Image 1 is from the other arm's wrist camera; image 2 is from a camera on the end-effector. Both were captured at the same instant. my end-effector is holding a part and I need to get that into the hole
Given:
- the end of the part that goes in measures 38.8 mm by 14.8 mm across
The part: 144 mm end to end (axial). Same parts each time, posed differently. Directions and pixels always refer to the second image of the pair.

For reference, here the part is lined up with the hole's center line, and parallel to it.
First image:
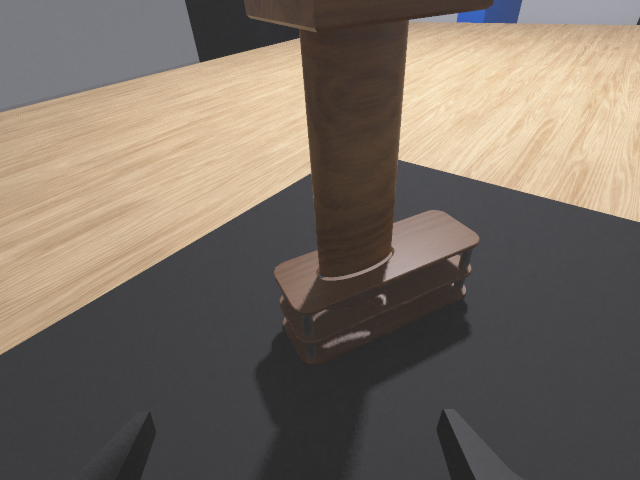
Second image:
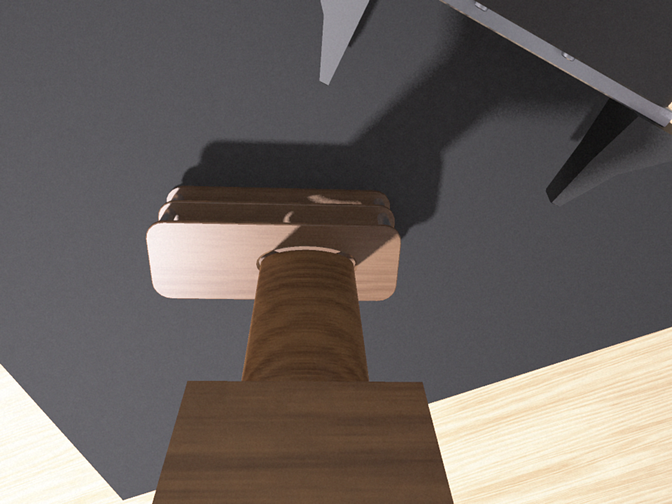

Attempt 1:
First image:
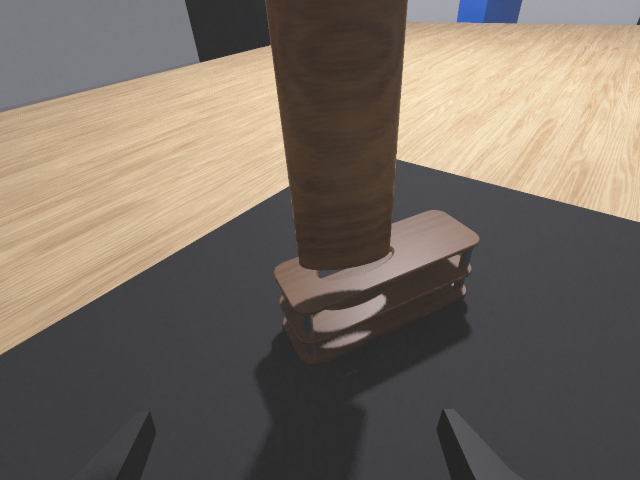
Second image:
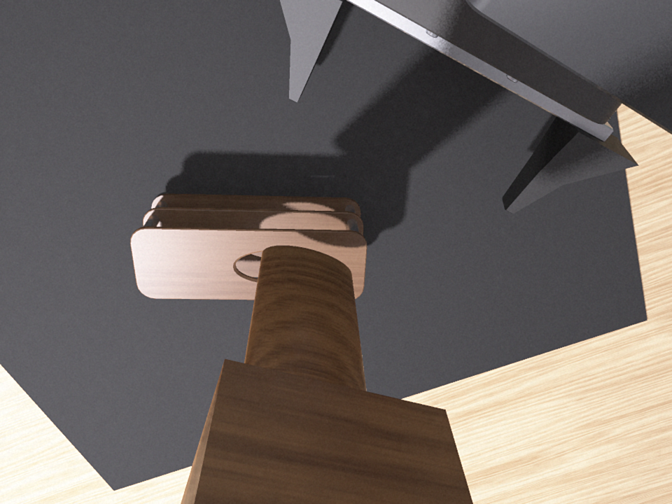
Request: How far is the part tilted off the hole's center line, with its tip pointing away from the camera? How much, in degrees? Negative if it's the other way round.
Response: 0
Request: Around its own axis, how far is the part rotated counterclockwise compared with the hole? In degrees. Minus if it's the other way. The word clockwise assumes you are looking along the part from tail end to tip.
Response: -16
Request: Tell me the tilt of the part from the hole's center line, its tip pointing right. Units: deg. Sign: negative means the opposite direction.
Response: 0
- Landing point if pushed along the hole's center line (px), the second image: (307, 246)

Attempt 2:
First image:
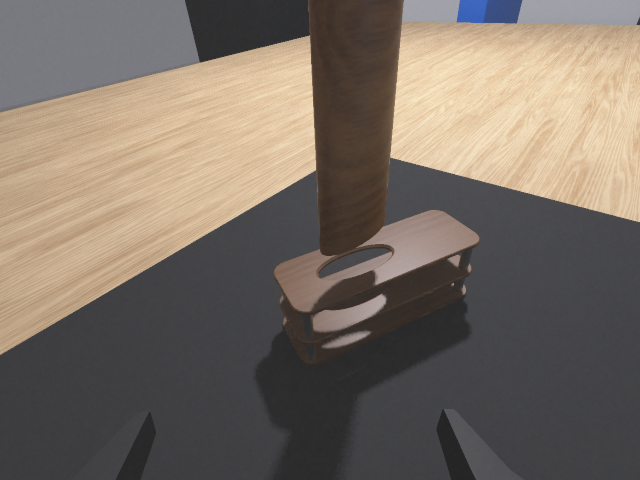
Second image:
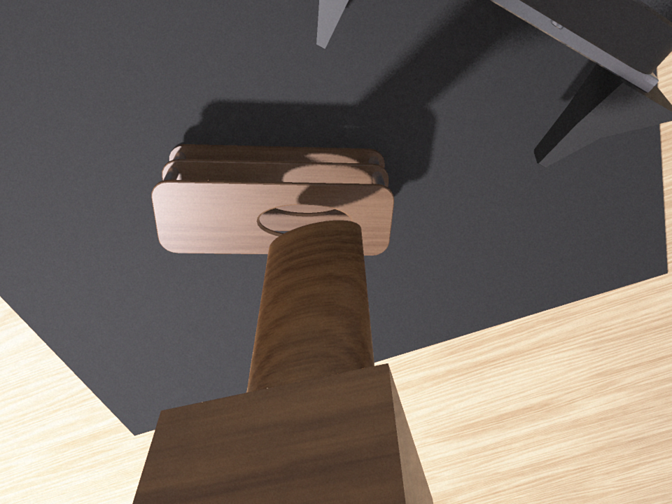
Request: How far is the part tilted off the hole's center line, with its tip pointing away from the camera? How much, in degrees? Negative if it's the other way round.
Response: 0
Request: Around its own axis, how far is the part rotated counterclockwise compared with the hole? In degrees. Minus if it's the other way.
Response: 18
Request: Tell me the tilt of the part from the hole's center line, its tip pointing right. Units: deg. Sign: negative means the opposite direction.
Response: 2
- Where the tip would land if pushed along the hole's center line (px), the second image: (314, 213)

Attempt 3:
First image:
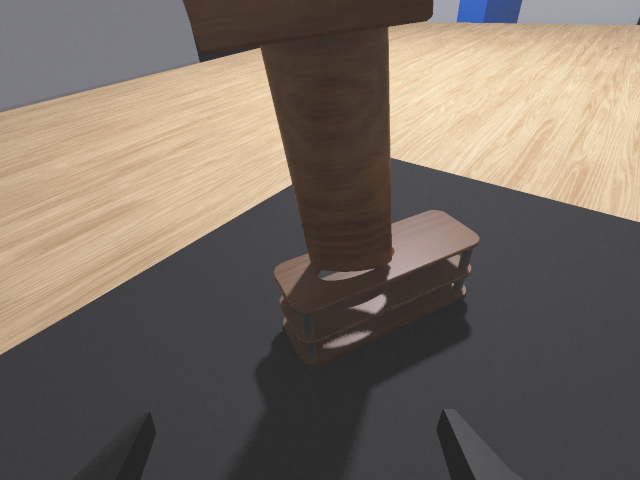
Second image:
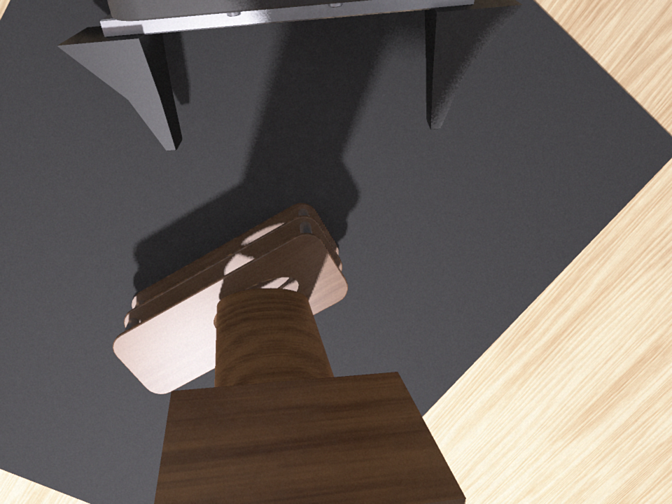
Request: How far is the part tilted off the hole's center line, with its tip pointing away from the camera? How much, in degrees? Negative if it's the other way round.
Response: 5
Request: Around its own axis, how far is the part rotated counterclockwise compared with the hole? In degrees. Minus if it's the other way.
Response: -31
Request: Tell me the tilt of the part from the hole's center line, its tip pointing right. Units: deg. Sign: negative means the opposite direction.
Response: -4
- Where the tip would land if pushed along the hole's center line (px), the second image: (263, 301)

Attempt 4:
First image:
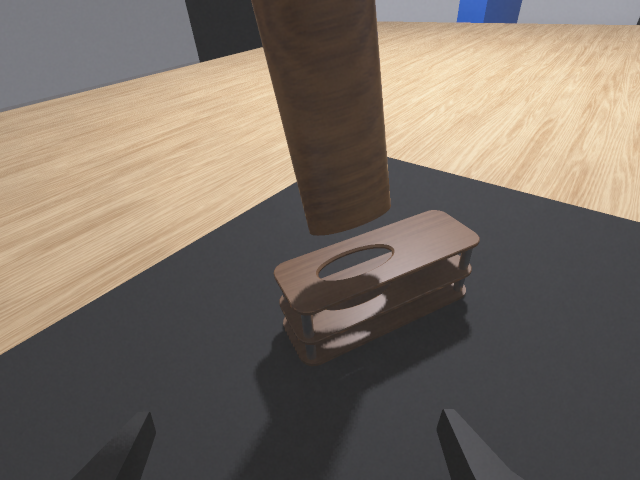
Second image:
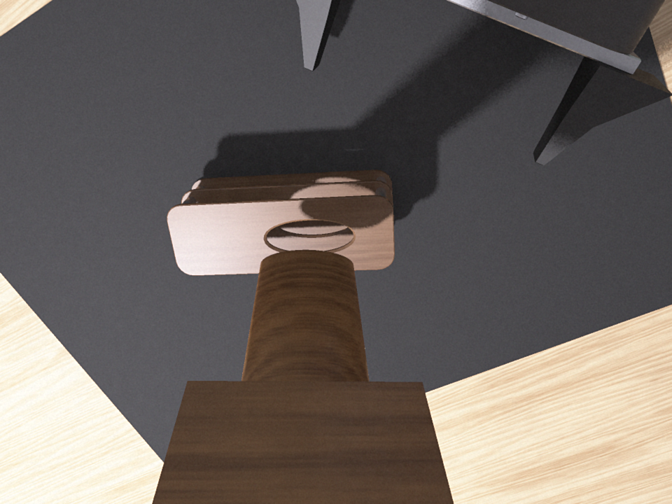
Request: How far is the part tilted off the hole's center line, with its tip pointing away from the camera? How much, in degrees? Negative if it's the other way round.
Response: -1
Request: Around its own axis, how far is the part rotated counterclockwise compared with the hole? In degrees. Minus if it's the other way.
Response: -7
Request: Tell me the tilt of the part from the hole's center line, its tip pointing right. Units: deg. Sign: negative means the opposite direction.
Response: -7
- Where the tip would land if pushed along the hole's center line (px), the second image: (313, 241)
